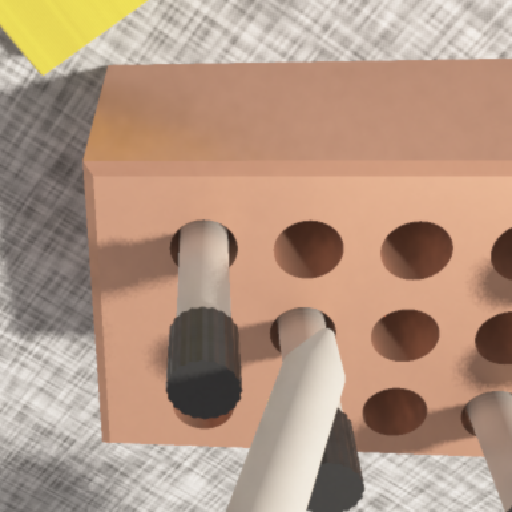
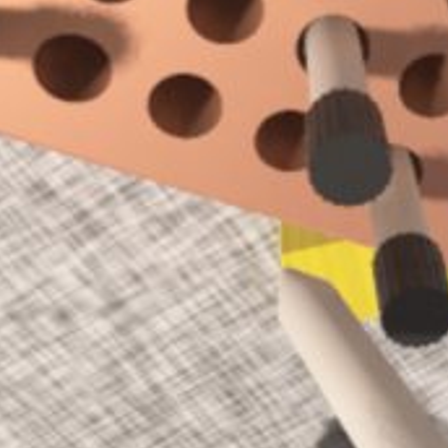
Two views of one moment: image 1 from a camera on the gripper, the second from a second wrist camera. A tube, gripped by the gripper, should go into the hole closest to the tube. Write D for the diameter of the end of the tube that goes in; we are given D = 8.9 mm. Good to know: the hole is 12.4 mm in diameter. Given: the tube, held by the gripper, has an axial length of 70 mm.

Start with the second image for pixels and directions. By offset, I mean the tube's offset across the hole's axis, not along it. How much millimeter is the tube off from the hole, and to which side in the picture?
1.2 mm to the left
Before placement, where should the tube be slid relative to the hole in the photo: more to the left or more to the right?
It should be slid more to the right.
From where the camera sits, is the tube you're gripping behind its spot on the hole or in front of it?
Behind
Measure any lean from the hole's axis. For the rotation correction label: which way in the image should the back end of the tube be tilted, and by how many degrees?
Left, 21°
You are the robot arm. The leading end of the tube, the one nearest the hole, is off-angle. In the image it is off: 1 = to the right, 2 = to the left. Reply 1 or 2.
2
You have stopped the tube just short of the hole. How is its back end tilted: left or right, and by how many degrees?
Right, 21°
